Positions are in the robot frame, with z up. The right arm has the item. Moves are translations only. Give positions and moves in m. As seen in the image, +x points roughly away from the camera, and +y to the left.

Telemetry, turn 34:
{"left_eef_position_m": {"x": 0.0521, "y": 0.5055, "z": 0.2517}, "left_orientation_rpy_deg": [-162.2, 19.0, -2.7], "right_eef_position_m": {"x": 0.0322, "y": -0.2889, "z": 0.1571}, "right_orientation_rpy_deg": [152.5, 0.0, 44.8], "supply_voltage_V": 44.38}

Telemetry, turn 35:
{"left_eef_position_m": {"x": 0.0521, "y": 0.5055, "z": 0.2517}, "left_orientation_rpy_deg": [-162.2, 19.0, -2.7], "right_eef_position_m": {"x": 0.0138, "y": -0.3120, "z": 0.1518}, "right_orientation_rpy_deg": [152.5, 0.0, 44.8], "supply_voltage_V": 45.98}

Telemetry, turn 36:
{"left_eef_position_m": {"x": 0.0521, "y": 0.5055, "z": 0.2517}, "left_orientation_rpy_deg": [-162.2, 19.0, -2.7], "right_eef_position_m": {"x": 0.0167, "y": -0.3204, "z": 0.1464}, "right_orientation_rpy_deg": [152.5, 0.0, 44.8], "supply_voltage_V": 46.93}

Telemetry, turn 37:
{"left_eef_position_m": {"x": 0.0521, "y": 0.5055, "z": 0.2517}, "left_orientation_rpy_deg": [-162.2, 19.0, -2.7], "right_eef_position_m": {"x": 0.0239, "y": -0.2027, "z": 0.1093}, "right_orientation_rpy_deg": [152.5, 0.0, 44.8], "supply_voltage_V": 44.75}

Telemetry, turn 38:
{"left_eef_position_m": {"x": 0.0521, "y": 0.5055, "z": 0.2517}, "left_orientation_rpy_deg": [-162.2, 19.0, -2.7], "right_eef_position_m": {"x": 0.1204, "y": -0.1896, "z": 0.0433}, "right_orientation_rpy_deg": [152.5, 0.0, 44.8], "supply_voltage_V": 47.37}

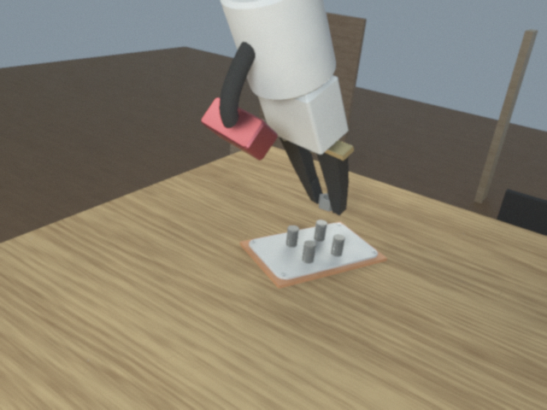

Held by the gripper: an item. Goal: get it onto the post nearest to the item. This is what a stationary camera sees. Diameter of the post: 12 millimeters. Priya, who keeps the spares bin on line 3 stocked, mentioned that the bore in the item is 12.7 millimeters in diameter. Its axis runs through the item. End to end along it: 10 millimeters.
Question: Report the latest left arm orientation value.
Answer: [-162.2, 19.0, -2.7]
